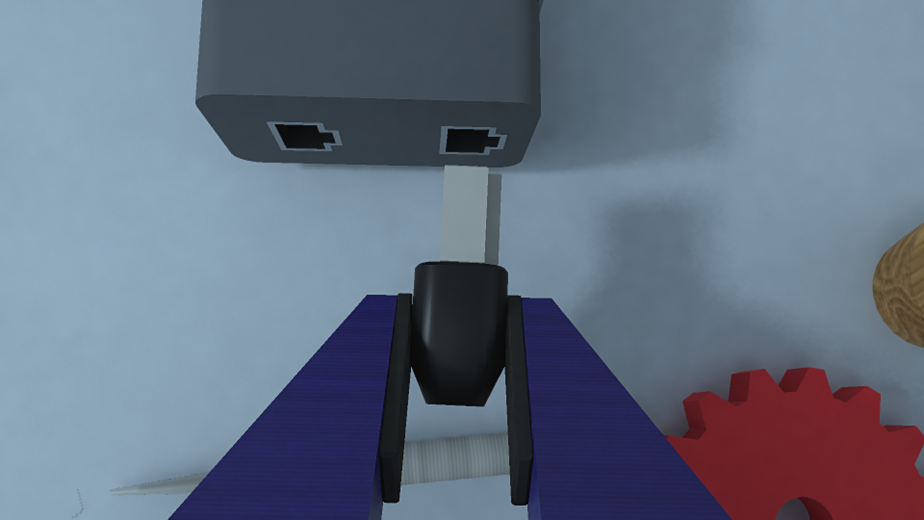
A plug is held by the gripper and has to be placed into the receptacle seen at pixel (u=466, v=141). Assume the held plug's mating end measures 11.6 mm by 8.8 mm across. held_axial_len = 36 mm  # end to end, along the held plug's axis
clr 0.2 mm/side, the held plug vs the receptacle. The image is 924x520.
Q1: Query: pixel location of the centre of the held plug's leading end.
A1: (466, 176)
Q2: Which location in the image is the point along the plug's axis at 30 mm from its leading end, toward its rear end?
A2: (456, 368)
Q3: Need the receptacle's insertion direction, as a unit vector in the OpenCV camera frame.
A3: [0.01, -0.98, 0.18]
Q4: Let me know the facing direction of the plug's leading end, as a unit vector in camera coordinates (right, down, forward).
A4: [0.05, -0.98, 0.18]
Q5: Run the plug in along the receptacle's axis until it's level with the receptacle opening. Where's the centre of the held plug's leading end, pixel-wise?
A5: (466, 115)
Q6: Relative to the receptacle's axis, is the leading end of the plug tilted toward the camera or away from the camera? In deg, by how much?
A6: Away, 0.4 degrees
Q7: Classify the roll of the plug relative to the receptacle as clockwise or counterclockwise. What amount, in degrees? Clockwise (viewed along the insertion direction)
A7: Counterclockwise, 2.8 degrees
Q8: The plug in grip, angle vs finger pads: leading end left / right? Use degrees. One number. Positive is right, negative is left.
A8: 1.6
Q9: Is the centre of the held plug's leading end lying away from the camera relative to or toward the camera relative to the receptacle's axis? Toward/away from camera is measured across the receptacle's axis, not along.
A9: Toward
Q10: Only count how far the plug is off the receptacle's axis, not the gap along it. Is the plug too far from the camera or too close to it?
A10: Too close to the camera, by 11.9 mm.
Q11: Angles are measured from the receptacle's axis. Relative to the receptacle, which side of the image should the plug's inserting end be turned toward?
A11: Left
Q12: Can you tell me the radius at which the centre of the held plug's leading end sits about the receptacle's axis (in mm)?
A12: 11.9 mm
